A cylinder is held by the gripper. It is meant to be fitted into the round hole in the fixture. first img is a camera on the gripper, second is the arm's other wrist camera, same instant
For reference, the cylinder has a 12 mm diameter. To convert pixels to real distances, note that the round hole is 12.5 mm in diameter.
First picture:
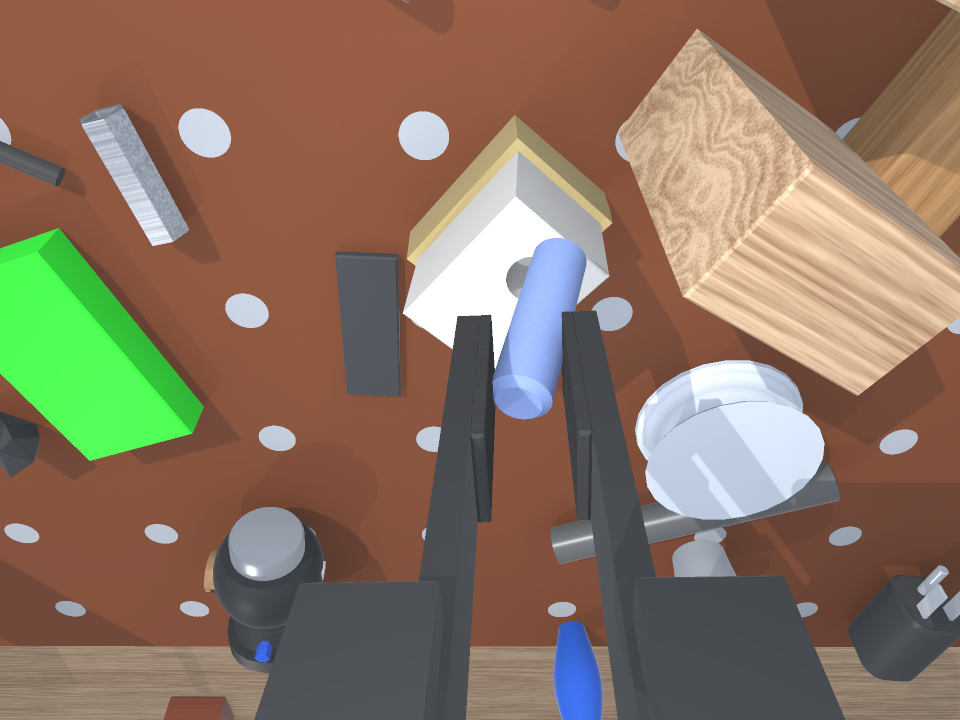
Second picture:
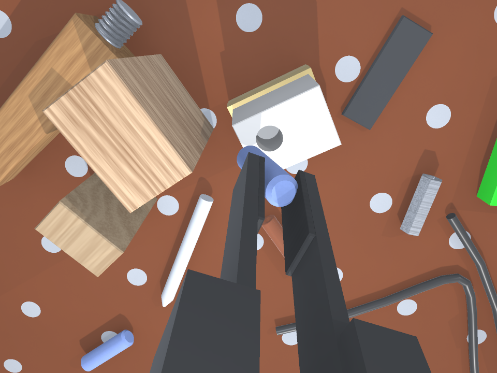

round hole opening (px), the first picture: (532, 279)
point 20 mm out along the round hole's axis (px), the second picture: (273, 154)
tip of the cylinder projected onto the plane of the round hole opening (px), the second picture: (248, 152)
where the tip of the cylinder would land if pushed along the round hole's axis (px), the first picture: (560, 242)
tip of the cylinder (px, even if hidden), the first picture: (560, 255)
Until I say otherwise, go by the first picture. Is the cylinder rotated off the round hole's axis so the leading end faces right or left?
right
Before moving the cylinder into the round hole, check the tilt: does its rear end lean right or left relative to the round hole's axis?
left
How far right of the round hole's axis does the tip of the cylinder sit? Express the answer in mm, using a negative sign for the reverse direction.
+6.8
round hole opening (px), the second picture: (269, 138)
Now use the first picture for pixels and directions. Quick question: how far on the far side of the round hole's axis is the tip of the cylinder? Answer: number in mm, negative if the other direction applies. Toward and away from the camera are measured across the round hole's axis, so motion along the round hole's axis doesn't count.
-9.6
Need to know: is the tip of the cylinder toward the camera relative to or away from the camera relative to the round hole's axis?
toward
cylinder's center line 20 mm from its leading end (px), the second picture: (262, 171)
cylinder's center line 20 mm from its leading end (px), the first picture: (543, 315)
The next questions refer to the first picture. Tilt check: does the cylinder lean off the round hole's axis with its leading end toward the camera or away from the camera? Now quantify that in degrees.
10 deg toward
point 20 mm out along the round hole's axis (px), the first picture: (531, 326)
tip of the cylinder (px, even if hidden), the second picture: (248, 157)
